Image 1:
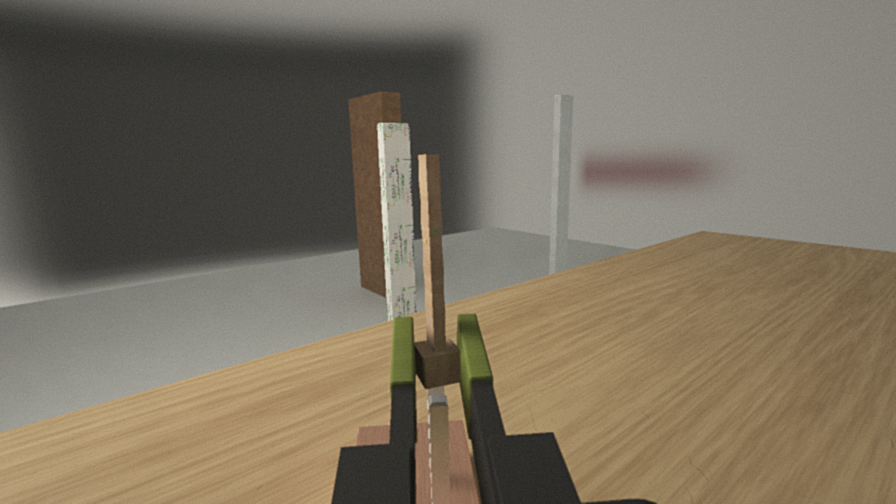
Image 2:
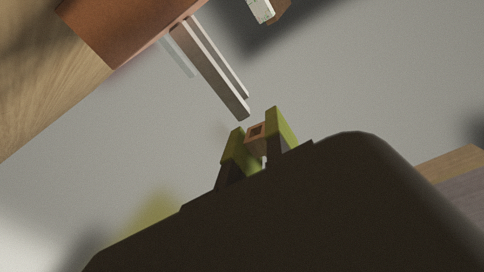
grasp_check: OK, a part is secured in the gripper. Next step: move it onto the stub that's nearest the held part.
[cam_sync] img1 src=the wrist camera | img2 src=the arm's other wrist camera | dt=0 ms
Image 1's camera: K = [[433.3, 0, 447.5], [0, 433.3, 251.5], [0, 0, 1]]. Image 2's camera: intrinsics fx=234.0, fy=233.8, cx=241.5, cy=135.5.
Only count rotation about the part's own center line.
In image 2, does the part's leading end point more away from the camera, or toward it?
toward

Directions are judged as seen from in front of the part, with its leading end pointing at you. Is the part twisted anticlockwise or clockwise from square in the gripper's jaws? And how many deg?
clockwise, 14°
